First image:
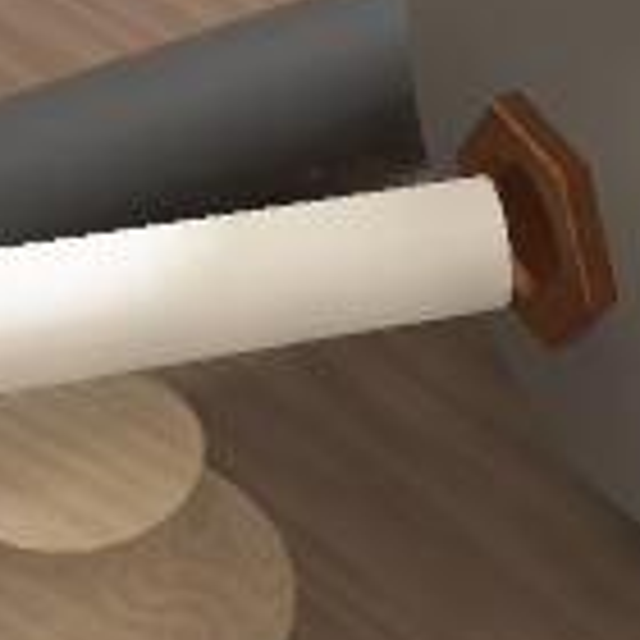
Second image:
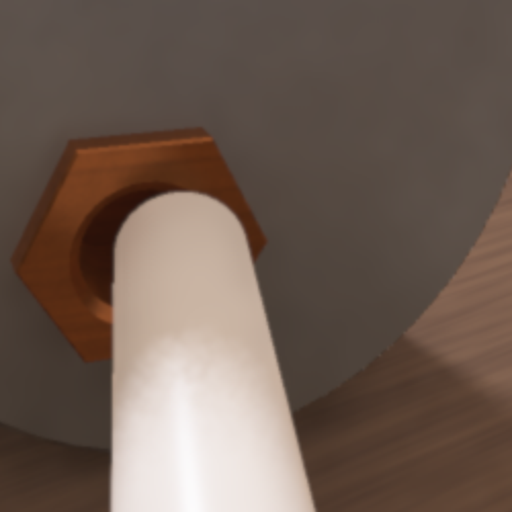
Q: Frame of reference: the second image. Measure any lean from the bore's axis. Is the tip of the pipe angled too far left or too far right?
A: Too far right

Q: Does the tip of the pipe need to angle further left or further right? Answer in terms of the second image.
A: Further left

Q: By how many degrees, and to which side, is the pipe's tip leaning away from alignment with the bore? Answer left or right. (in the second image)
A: 14 degrees, right

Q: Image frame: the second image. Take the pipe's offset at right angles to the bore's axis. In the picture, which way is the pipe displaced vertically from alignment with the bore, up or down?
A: Up

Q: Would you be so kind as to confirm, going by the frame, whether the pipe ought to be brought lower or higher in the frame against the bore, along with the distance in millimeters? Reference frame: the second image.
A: Lower, 2.6 mm

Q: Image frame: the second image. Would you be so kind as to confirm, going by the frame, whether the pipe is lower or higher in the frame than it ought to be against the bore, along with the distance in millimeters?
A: Higher, 2.6 mm

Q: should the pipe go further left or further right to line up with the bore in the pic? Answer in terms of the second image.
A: further left

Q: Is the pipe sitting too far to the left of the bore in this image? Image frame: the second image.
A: No
